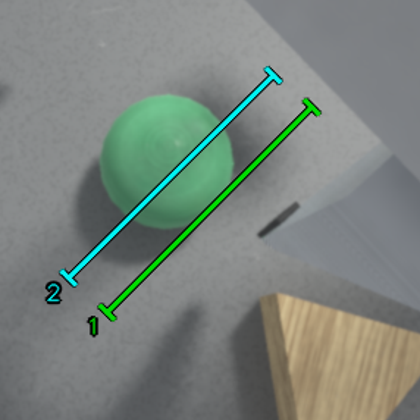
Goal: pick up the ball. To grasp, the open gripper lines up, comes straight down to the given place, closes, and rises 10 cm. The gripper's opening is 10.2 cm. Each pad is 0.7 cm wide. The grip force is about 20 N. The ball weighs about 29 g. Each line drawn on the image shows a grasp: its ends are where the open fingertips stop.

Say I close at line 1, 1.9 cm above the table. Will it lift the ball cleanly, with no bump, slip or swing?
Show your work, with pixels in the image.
Open fingertips: [107, 312] and [311, 107]
Way in: clear.
The fingers overlap it by 1.7 cm from their tips.
They only catch its edge, so the first finger pushes it aside.
Answer: No.
